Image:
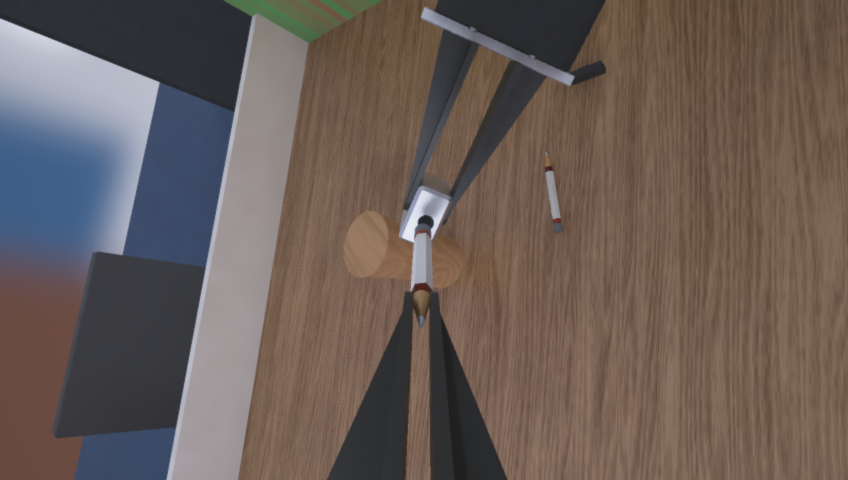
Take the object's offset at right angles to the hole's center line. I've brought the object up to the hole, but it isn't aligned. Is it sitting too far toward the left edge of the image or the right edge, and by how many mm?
The left edge, 1.6 mm

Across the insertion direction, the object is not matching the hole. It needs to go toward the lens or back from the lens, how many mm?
Back from the lens, 1.3 mm.
